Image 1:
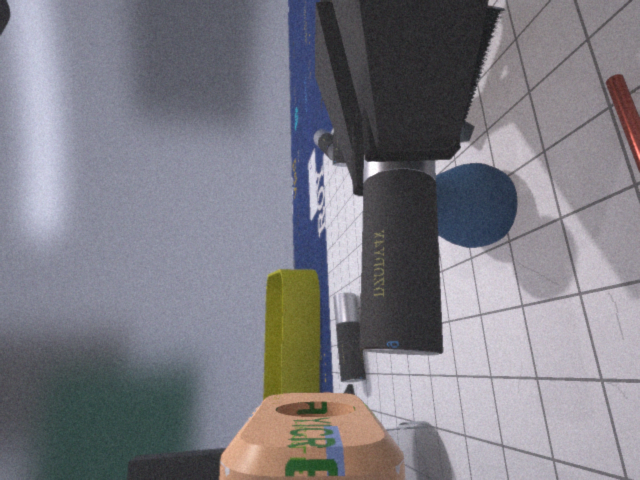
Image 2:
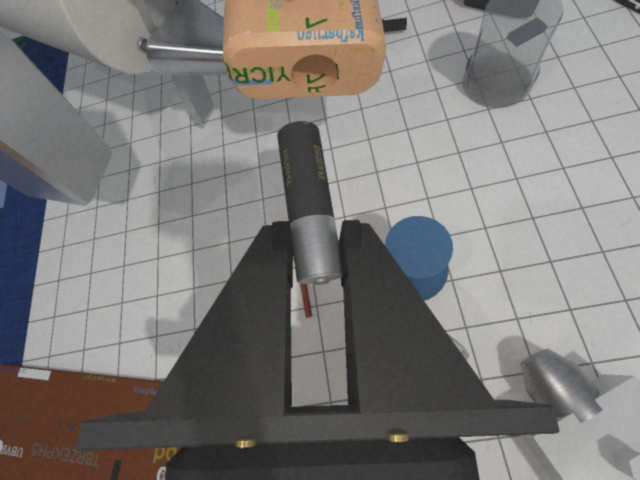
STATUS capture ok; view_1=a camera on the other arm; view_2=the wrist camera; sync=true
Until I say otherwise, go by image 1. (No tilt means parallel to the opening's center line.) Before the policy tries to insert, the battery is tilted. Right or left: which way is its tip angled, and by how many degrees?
Left, 3.3 degrees
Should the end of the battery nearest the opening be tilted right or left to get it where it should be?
right
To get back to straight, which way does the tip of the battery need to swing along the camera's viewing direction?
Away from the camera
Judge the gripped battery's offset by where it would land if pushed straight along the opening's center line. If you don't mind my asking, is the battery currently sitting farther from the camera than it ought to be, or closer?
closer
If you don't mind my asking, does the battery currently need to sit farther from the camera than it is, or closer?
farther
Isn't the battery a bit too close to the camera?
Yes
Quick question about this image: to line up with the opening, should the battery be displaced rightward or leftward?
It should be displaced leftward.
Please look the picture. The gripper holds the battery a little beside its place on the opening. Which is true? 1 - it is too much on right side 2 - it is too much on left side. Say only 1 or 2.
1
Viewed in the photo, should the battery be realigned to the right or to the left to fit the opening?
Left
